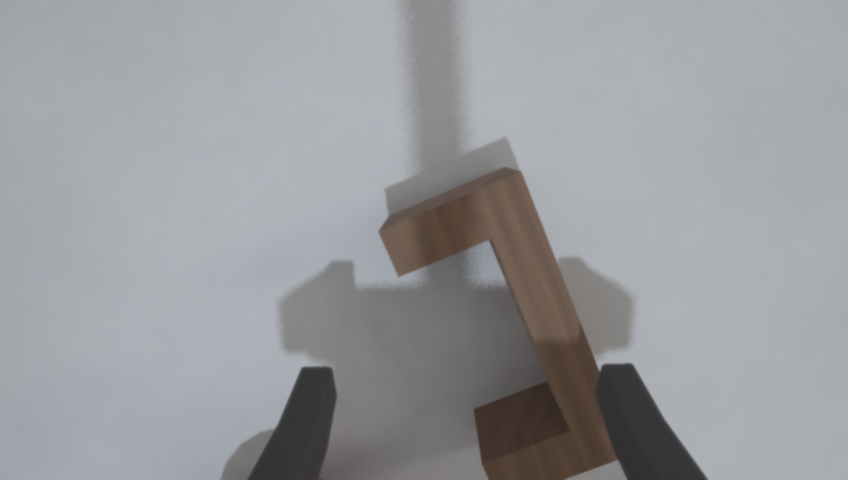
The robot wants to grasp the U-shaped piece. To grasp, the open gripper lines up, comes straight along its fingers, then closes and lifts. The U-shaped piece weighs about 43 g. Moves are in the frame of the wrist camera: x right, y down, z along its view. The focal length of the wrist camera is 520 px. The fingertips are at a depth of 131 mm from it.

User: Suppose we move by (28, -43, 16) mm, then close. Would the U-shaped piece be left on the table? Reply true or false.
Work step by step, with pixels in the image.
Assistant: Open fingertips: (443, 213) and (679, 209)
Their height above the table: 31 mm
Way in: a finger hits the U-shaped piece at (419, 243).
Answer: true
